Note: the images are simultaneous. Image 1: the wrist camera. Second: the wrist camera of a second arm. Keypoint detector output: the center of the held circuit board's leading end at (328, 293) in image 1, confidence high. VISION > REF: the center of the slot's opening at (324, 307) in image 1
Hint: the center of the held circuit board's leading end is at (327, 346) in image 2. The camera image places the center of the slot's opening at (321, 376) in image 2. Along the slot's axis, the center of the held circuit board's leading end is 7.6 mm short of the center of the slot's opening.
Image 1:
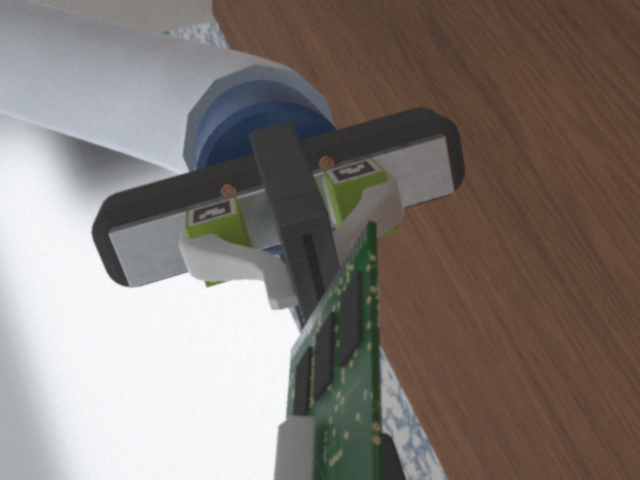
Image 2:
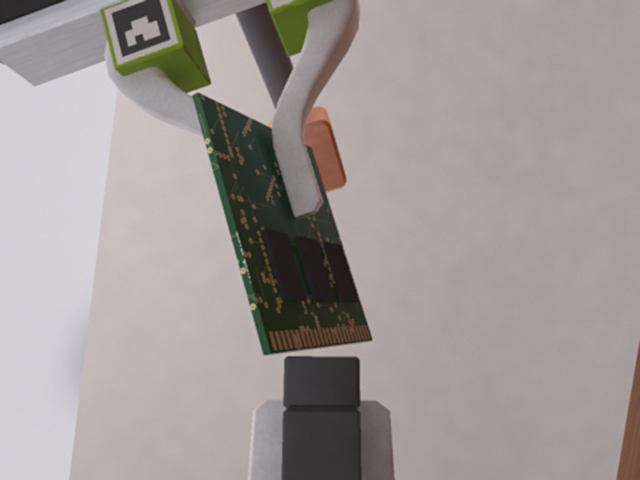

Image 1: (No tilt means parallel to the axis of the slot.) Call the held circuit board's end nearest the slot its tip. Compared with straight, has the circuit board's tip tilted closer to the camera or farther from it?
Closer to the camera.
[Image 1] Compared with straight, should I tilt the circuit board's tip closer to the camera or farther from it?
Farther from the camera.
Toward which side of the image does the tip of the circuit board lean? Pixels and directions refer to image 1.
Right
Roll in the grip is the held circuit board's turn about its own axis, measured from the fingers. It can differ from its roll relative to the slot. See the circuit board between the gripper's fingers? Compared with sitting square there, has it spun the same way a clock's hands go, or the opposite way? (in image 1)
It has spun the same way as a clock's hands, by 19°.
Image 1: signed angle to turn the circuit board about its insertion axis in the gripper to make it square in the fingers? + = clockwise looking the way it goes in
-19°
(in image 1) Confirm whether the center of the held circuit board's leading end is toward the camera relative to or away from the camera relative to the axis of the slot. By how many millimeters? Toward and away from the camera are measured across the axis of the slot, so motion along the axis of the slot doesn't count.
13.6 mm toward
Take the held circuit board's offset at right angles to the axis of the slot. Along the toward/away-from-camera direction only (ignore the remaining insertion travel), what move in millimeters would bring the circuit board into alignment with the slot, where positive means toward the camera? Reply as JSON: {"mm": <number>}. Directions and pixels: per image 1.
{"mm": -13.6}
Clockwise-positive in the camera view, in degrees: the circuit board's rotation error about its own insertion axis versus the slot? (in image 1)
28°
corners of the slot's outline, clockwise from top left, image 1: (301, 235), (311, 232), (342, 364), (334, 366)
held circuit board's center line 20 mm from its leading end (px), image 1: (325, 375)
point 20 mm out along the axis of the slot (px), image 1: (347, 375)
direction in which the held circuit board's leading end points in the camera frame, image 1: [0.04, -0.76, 0.65]
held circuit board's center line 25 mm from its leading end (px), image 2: (294, 239)
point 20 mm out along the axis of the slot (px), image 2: (322, 274)
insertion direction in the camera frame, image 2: [-0.01, 0.95, -0.30]
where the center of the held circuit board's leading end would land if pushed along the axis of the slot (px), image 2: (326, 382)
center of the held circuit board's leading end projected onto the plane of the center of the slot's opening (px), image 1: (319, 268)
